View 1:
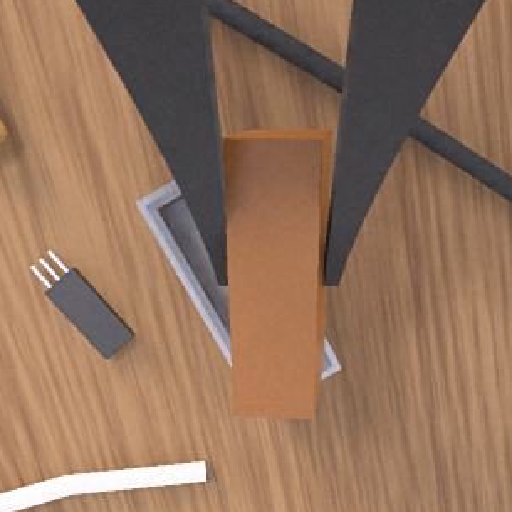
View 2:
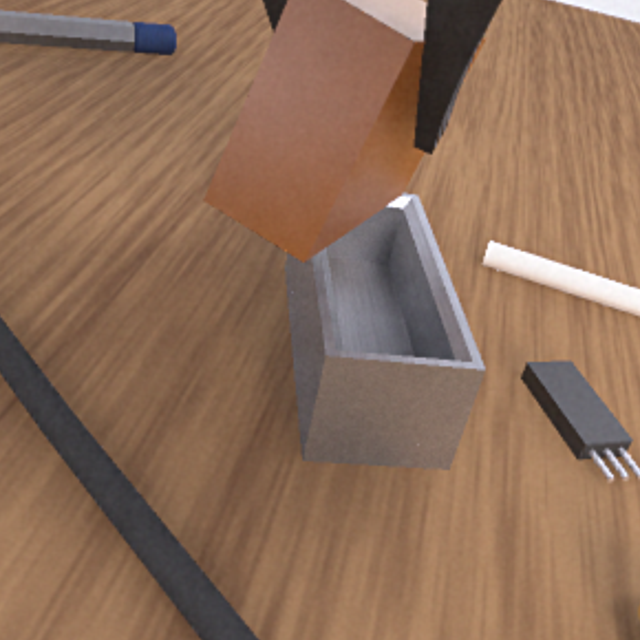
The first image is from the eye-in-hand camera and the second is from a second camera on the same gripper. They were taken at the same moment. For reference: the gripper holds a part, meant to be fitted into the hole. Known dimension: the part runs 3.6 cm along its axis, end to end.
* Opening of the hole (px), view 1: [244, 290]
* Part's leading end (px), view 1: [291, 254]
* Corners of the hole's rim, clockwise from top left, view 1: [156, 209], [222, 170], [324, 363], [263, 397]
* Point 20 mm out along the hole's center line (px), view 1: [246, 297]
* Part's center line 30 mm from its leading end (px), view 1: [276, 285]
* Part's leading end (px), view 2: [318, 198]
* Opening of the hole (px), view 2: [380, 261]
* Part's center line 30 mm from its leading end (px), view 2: [393, 45]
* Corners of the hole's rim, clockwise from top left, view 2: [318, 188], [404, 200], [459, 354], [346, 343]
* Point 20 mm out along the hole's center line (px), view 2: [403, 168]
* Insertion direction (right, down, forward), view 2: [-0.21, 0.81, 0.55]
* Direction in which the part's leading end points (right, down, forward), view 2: [-0.45, 0.79, 0.43]
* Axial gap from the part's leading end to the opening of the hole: 13.3 mm
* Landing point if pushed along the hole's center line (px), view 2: [306, 260]
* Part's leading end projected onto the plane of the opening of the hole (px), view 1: [286, 252]

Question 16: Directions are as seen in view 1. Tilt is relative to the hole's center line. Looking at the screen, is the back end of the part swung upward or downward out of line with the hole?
downward

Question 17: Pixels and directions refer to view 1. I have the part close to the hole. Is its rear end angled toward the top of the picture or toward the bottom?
Bottom

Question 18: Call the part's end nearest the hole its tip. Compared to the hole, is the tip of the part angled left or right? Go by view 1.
Right.

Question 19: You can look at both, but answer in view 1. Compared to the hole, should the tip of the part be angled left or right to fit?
Left.

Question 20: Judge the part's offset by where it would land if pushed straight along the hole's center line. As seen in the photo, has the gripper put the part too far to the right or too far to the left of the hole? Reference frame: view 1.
It has put it too far to the right.

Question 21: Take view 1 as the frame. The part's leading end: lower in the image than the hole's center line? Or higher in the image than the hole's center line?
Higher

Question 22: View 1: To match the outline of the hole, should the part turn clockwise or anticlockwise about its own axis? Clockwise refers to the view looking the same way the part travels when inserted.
Anticlockwise

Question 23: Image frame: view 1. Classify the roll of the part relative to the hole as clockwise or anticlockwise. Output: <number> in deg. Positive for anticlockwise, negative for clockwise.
-29

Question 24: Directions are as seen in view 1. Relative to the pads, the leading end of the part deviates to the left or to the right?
Right
